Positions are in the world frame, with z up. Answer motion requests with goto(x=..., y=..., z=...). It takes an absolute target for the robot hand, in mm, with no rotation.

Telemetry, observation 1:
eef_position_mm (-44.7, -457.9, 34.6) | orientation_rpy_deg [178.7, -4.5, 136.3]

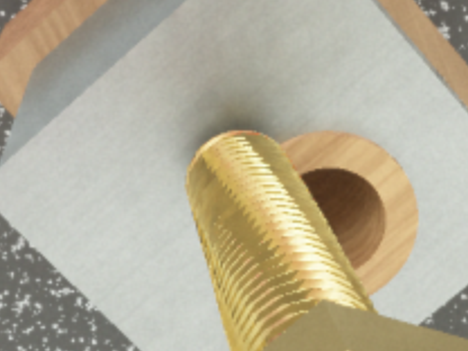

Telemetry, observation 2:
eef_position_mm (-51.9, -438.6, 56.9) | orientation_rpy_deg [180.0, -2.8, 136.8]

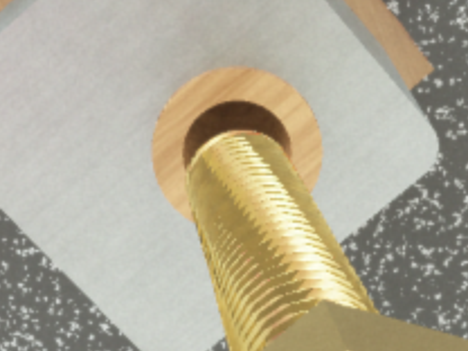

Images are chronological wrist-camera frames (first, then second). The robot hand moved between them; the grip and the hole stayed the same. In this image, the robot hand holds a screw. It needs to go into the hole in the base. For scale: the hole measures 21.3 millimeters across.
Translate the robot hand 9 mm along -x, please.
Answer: goto(x=-60.9, y=-438.6, z=56.9)
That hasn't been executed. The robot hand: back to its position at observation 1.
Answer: goto(x=-44.7, y=-457.9, z=34.6)
